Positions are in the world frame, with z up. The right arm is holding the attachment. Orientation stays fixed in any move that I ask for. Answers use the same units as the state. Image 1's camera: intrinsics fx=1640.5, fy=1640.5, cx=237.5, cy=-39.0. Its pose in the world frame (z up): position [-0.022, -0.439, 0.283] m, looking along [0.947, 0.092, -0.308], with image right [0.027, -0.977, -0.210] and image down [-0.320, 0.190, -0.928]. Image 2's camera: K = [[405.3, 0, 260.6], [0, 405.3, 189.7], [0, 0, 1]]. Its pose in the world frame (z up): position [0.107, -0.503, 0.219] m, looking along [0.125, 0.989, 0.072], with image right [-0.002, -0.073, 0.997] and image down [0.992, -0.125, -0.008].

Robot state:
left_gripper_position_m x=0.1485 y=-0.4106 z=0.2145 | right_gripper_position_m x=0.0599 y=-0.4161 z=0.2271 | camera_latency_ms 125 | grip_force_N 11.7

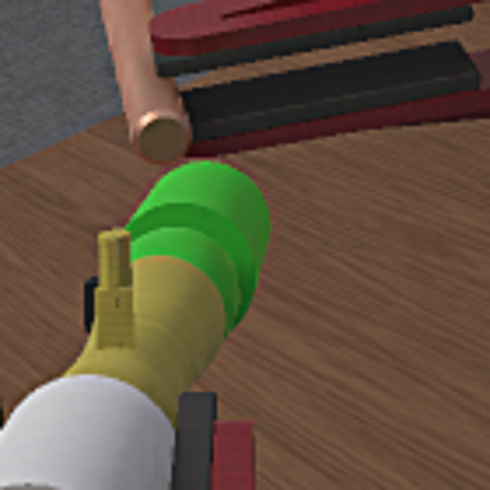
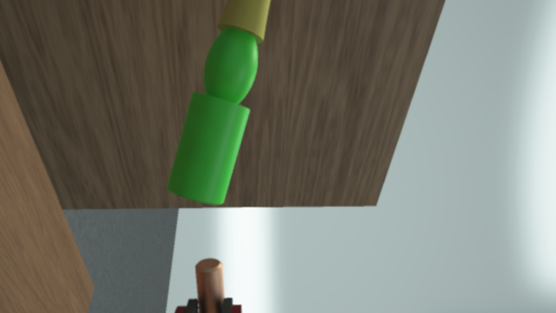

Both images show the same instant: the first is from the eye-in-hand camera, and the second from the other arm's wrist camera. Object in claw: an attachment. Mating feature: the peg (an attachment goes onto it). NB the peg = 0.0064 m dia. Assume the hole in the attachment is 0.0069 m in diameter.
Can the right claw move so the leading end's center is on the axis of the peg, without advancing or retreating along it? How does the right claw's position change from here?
x=-0.0004 y=0.0018 z=0.0017
